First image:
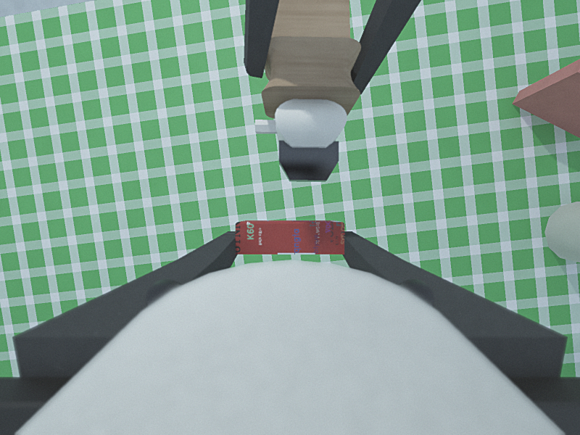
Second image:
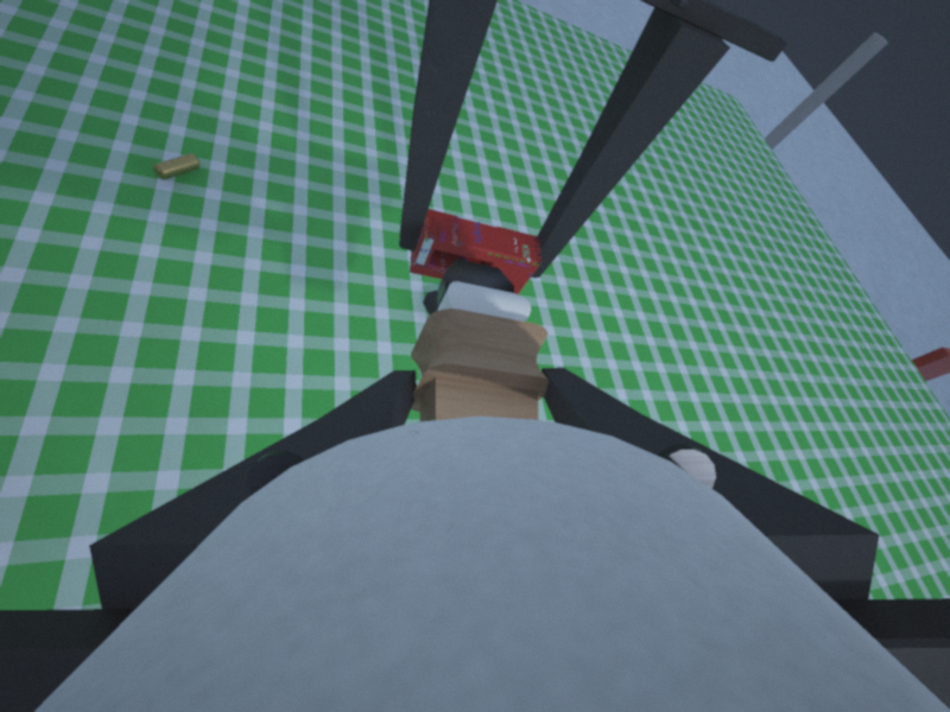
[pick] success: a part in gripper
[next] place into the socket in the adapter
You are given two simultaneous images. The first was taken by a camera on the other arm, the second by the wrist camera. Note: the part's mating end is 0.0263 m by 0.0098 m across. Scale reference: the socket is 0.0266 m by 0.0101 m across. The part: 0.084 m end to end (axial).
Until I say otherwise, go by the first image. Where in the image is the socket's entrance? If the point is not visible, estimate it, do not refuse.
(303, 221)
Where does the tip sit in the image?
(307, 181)
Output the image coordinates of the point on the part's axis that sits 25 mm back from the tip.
(308, 126)
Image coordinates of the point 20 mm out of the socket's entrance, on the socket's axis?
(303, 183)
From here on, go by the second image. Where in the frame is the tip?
(475, 268)
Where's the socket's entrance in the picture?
(460, 264)
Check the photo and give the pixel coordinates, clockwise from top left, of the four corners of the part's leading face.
(457, 258), (499, 267), (493, 277), (452, 268)
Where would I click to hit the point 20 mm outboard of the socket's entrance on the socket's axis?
(461, 302)
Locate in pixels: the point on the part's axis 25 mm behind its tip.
(476, 323)
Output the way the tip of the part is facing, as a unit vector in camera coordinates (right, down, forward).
[-0.01, -0.88, 0.48]
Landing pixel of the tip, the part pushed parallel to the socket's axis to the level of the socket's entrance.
(474, 231)
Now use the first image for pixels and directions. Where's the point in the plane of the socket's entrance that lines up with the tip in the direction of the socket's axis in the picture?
(307, 222)
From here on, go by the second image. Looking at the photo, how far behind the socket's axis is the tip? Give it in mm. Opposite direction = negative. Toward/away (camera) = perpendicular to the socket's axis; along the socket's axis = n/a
-20.2
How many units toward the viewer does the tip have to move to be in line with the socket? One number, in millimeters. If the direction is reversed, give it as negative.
-20.2
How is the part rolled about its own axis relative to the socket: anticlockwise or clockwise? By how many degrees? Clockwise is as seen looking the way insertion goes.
1° anticlockwise
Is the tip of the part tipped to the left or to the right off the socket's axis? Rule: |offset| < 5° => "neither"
neither
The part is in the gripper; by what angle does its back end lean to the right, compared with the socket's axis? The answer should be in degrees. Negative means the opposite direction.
-1
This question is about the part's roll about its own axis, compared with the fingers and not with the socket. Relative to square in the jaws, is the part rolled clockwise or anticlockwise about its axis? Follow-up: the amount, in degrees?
20° clockwise
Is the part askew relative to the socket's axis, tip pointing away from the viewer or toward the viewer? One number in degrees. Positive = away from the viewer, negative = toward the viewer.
0
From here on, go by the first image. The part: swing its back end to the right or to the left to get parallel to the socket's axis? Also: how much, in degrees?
1° left
